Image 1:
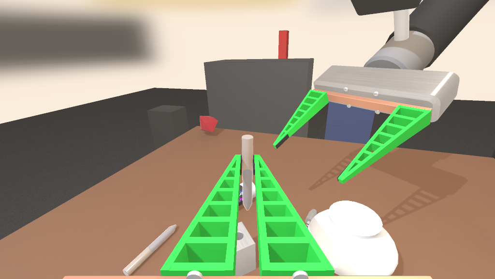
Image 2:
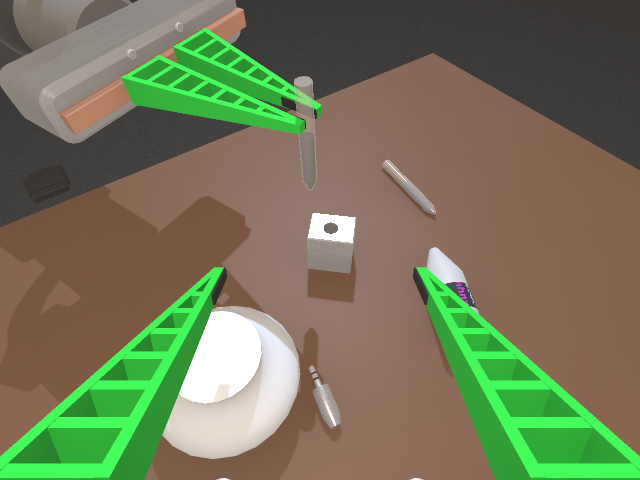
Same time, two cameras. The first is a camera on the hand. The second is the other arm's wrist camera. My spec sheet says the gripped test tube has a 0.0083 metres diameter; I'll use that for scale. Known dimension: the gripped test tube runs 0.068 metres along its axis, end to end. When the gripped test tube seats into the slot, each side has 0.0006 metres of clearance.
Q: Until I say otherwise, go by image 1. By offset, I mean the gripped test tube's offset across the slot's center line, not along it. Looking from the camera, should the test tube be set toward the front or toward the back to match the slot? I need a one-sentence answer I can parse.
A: It should be set toward the back.
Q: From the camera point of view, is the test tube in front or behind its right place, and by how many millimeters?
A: In front, 10 mm
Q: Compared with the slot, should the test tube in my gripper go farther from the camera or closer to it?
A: It should go farther from the camera.
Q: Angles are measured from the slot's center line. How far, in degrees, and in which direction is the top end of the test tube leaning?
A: 2° to the right
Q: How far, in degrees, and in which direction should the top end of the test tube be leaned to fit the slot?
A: 2° to the left
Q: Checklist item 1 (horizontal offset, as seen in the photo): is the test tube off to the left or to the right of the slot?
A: Right
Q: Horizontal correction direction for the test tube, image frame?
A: left
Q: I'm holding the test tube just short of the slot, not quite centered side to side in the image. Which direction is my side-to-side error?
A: Rightward.
